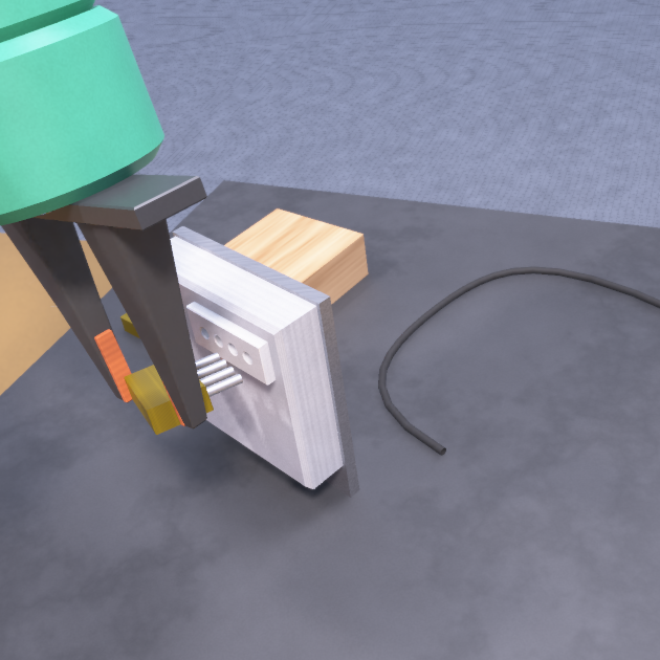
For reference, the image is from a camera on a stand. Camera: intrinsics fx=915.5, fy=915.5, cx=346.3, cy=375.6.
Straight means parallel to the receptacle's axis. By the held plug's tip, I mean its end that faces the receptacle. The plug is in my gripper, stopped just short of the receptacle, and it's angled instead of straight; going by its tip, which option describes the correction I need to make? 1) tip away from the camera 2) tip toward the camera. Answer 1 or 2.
1
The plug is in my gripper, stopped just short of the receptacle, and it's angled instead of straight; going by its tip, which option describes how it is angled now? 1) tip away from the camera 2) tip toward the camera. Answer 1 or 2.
2
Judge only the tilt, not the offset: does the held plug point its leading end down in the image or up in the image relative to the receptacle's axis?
Down
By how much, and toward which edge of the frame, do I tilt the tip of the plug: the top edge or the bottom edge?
11° toward the top edge
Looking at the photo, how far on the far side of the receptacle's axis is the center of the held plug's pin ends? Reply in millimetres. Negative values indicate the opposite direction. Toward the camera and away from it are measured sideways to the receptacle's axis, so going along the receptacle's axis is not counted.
-13.1
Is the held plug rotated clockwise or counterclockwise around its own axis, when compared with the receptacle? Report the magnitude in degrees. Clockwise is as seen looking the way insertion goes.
15° counterclockwise
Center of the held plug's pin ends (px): [229, 367]
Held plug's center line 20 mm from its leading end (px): [173, 390]
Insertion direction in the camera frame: [0.70, -0.51, 0.50]
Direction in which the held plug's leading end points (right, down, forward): [0.88, -0.39, 0.29]
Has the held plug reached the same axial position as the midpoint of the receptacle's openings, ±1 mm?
No
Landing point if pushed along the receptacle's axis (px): [250, 353]
